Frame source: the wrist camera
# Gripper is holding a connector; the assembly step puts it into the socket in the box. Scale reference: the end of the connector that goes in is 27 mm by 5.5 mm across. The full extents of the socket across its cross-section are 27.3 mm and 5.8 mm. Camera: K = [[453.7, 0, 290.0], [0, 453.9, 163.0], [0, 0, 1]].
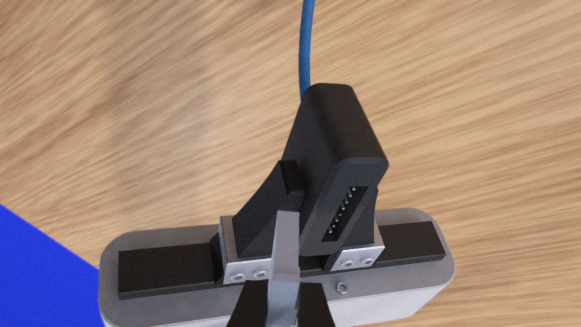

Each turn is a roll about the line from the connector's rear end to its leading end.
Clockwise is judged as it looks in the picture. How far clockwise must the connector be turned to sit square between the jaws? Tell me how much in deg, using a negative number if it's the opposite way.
-4
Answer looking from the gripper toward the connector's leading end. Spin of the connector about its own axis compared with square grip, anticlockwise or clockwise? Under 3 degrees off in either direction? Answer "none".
Clockwise
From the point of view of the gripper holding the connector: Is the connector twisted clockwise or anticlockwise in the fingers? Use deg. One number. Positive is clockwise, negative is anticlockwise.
4
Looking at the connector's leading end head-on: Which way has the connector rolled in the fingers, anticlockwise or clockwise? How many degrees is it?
Anticlockwise, 4 degrees
